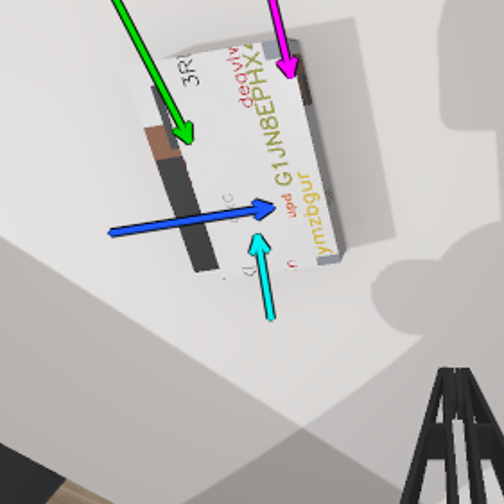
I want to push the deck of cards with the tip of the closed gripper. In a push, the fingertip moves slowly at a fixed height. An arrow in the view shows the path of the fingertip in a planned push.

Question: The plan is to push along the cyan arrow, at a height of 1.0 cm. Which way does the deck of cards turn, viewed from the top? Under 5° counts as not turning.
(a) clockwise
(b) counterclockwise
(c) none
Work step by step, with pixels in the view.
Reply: The push goes from (271, 317) to (257, 237).
In the view, it goes mostly up.
The center of mass is at (246, 167).
The push's line passes through the center of mass.
Pushing up, through the center of mass, slides it with almost no turn.
Answer: c
